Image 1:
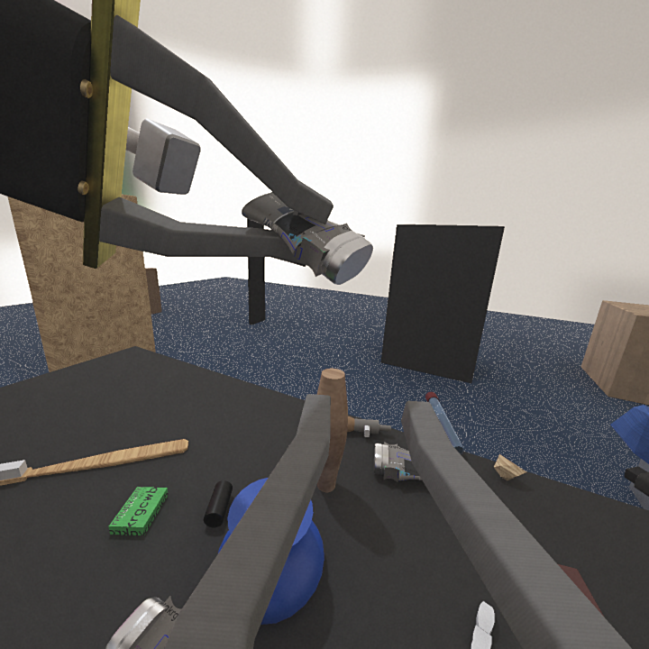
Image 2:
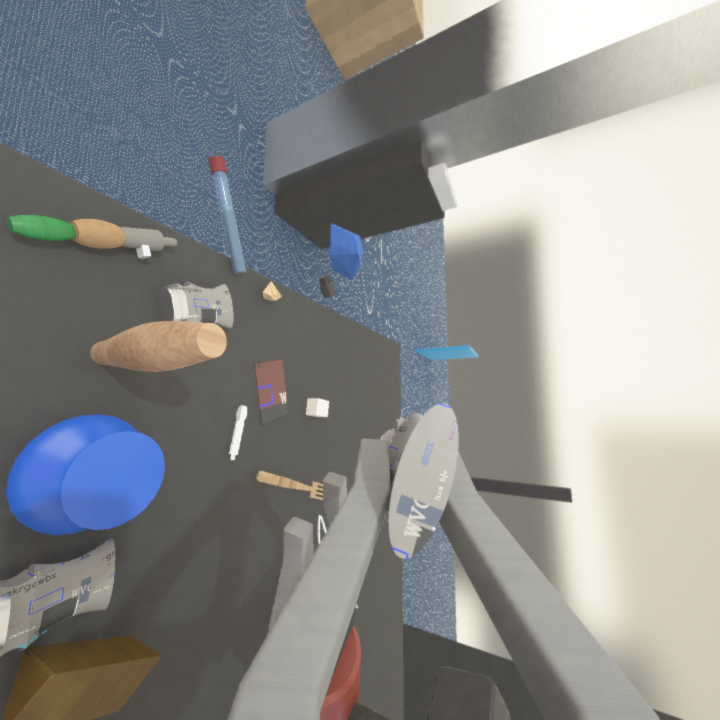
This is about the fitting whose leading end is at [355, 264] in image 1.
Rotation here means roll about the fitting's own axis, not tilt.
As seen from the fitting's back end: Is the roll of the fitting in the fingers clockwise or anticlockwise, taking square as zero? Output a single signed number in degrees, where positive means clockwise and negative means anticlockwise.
+16

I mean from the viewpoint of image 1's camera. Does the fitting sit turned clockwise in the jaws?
no

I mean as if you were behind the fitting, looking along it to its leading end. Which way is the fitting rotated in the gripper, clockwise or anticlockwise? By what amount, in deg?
clockwise, 16°

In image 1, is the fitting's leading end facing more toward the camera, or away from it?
toward
